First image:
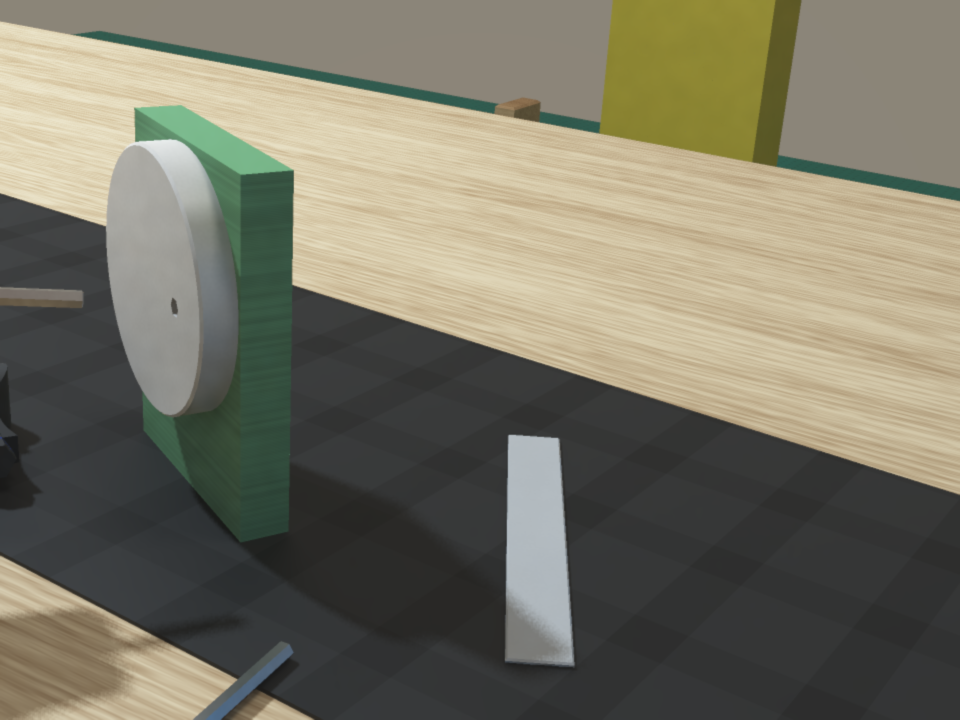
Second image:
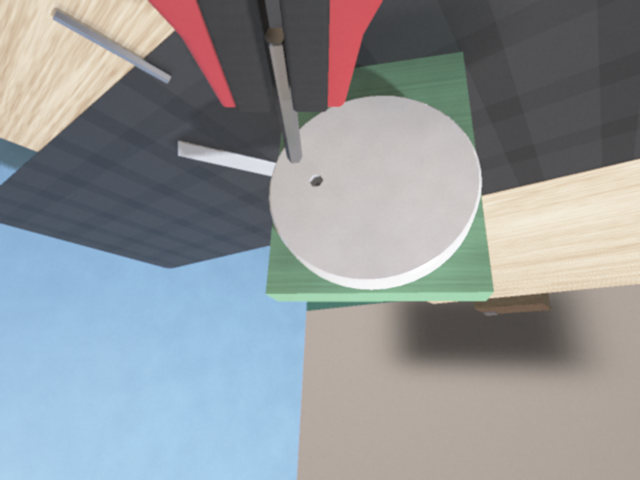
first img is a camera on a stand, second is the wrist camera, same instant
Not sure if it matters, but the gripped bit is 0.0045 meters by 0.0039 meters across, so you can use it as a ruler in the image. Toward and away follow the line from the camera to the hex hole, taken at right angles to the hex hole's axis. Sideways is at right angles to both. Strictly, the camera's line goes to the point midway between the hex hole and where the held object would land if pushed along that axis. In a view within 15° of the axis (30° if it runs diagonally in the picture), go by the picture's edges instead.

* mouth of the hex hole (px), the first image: (174, 307)
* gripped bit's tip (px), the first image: (82, 299)
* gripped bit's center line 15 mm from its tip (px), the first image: (17, 296)
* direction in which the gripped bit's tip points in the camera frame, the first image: [0.93, 0.02, 0.36]
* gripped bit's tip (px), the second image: (294, 157)
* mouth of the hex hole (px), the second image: (316, 180)
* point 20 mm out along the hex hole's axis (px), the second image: (300, 147)
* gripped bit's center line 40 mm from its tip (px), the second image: (277, 52)
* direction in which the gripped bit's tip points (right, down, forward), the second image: [0.00, 0.27, 0.96]
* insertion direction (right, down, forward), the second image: [0.22, 0.36, 0.91]
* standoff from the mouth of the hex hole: 23.0 mm
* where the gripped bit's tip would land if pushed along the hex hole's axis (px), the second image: (314, 194)
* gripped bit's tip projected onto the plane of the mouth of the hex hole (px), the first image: (174, 287)
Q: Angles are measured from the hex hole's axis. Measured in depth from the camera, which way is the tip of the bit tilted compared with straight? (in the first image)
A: Toward the camera
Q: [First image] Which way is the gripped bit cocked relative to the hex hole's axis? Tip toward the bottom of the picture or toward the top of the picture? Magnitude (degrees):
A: down, 10°
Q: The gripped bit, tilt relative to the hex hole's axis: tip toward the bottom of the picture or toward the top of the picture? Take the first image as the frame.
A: down
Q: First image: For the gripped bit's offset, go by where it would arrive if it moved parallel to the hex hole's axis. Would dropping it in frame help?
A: Yes
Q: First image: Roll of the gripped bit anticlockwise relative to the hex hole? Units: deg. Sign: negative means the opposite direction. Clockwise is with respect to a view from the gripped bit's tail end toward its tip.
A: 9
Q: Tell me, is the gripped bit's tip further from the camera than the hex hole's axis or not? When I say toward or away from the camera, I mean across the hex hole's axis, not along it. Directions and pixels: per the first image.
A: no
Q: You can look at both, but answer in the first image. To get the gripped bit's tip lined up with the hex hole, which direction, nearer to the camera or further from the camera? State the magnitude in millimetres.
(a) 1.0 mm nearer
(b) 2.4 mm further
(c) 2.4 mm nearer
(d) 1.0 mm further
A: b
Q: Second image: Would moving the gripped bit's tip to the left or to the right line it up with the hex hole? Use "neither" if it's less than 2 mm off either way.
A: right
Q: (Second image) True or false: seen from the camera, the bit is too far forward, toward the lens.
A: True
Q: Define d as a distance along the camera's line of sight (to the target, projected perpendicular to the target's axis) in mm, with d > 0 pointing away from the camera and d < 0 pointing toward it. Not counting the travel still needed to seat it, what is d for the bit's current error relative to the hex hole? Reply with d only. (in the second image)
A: -4.7
